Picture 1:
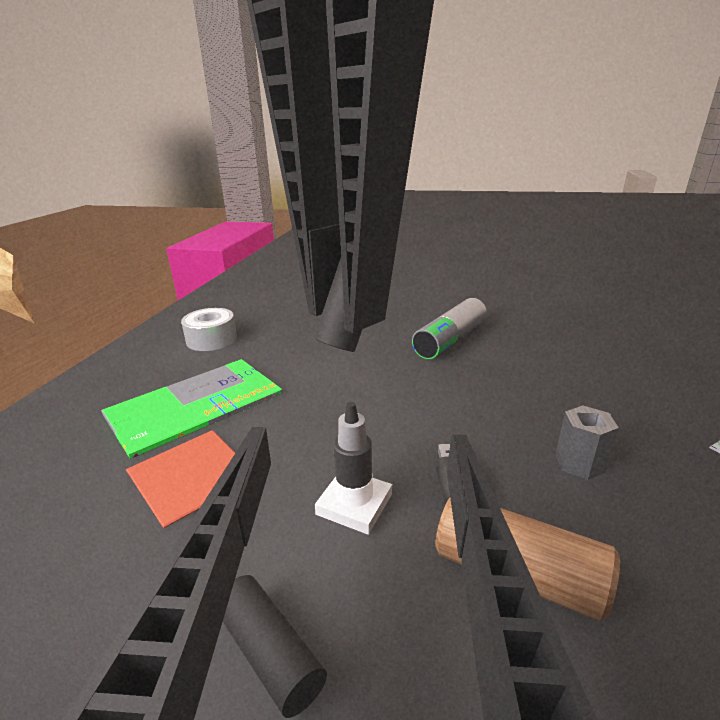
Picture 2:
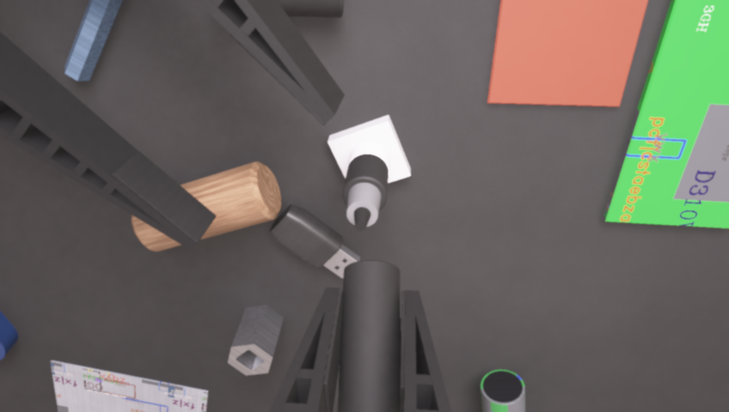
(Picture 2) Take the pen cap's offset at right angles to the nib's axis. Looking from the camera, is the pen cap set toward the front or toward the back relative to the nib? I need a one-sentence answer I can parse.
It is set toward the front.
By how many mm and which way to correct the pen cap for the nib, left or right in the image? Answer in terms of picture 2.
4.7 mm left
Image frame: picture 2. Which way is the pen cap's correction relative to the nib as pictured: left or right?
Left
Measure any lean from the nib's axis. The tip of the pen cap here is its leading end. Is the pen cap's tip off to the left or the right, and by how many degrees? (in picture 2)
The left, 5°
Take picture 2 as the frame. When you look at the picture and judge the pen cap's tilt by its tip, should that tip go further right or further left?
The tip should go further right.
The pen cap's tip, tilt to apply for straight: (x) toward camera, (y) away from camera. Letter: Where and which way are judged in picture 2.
y
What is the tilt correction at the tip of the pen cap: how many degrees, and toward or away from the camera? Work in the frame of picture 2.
29° away from the camera
